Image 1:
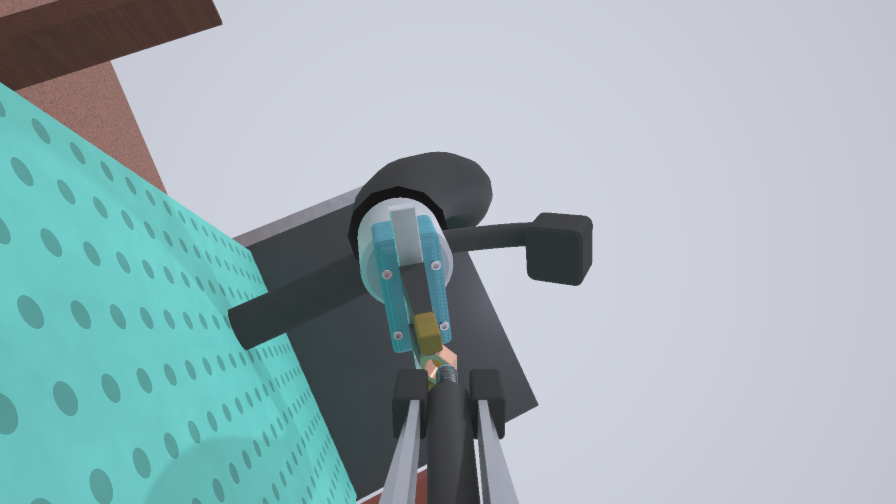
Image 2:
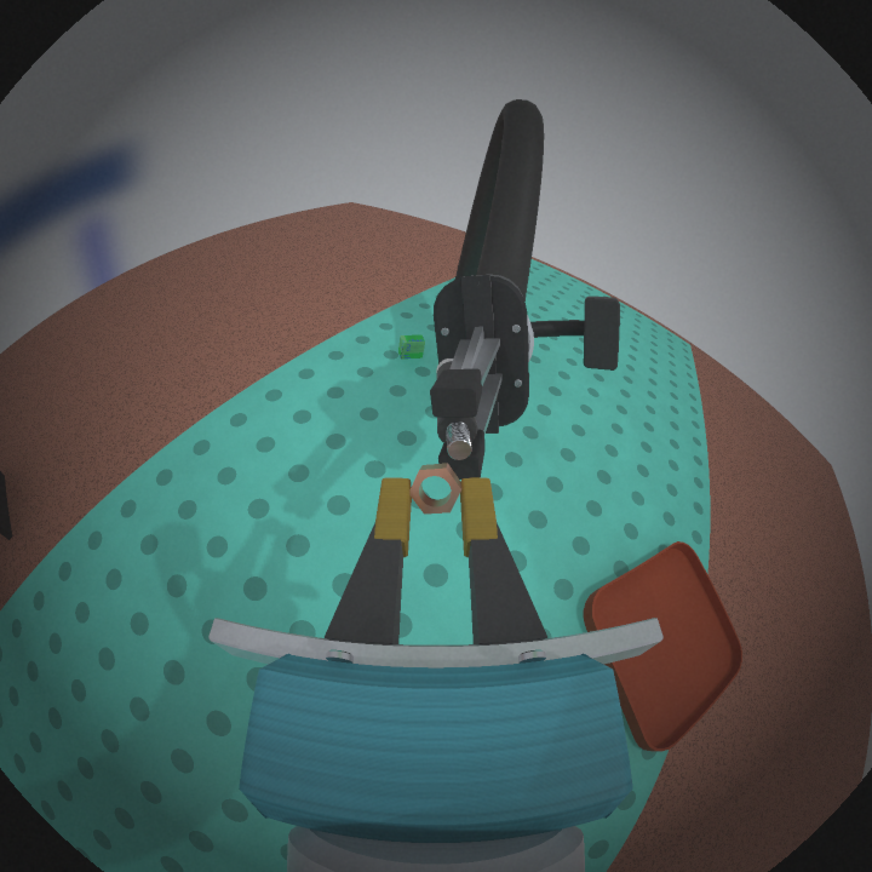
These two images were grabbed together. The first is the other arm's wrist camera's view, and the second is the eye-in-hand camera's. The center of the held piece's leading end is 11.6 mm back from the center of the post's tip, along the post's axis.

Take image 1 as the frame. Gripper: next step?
Tilt the held piece's tail end 23° left and 4° closer to the camera, pivoting on its leading end. Shift the held piece 4 mm right and 7 mm closer to the camera. Then guide it straight on.
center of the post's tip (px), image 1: (446, 372)
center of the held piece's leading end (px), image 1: (435, 369)
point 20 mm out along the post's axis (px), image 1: (444, 340)
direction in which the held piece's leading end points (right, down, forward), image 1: [-0.35, 0.36, -0.86]
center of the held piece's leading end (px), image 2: (437, 485)
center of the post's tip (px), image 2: (459, 450)
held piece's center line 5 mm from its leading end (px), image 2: (435, 489)
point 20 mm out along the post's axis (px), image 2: (464, 490)
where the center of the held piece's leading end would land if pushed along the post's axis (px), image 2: (437, 462)
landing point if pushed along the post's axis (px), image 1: (435, 389)

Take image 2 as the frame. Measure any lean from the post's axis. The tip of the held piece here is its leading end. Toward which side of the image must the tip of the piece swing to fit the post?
Left

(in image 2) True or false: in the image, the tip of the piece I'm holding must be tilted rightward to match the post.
False
